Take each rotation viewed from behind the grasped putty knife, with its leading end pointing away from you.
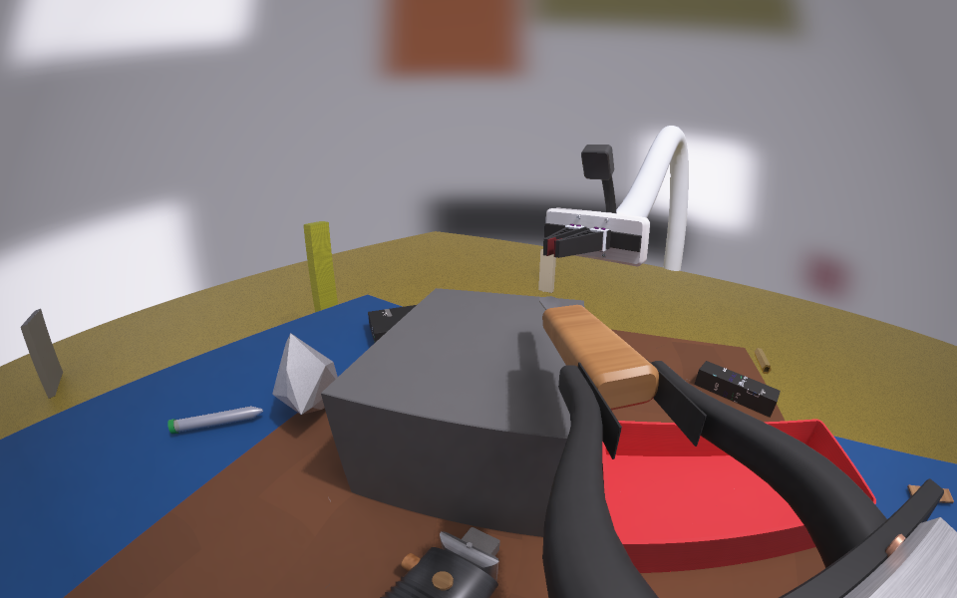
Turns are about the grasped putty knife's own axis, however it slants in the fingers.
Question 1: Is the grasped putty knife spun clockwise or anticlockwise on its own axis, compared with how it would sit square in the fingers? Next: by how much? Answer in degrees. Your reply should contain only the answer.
Anticlockwise, 7°
